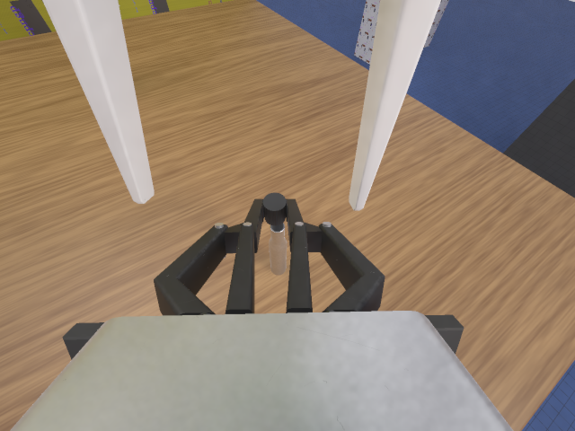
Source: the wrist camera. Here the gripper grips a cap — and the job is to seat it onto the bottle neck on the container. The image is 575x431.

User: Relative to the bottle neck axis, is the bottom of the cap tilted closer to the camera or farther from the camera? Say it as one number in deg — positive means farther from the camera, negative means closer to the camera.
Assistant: 0

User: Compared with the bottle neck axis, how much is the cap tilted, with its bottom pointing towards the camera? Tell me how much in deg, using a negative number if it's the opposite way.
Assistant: 0

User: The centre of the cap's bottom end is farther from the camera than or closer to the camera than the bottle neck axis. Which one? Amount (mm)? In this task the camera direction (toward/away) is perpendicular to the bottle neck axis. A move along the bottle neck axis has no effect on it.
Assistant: farther, 2 mm

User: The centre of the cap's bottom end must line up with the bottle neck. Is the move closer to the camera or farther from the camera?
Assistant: closer
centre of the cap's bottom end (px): [275, 216]
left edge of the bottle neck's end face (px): [270, 226]
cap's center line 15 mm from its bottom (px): [274, 205]
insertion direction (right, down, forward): [-0.02, 0.56, 0.83]
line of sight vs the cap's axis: 34 deg
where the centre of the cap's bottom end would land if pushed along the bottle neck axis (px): [275, 223]
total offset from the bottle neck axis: 3 mm
